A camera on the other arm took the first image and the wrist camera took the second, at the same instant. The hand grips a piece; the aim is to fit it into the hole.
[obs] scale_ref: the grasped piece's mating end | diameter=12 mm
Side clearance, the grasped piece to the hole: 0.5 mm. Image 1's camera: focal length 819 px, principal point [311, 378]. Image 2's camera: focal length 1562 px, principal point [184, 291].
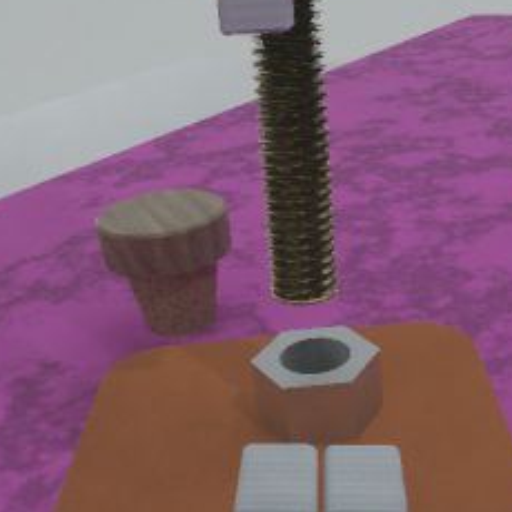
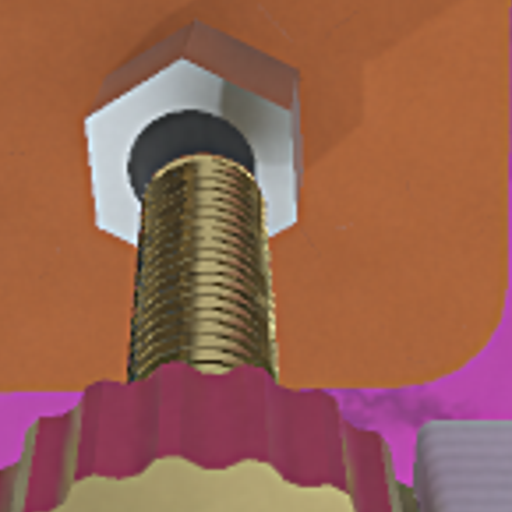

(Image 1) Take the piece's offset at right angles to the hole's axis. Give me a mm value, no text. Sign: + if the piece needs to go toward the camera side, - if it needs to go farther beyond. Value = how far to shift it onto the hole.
2
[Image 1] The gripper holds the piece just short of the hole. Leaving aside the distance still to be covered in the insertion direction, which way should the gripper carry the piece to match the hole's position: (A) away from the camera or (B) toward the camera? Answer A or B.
B
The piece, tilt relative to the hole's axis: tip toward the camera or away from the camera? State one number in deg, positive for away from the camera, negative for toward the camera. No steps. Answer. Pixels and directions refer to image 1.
-5.6
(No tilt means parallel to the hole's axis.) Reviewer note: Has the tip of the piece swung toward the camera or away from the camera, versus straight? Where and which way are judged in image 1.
The tip has swung 5.6° toward the camera.
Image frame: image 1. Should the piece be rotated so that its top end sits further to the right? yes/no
no
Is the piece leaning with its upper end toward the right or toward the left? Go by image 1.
Its upper end is leaning toward the right.
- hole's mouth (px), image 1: [315, 355]
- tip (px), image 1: [304, 294]
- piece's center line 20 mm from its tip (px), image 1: [296, 180]
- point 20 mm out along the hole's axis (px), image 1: [303, 252]
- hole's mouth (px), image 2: [191, 170]
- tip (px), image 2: [203, 208]
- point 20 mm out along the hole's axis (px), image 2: [167, 258]
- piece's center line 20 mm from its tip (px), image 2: [202, 316]
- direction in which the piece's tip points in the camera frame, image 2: [0.01, -0.49, 0.87]
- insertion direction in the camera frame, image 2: [0.11, -0.46, 0.88]
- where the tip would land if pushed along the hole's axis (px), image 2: [214, 163]
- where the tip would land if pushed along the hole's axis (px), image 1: [310, 349]
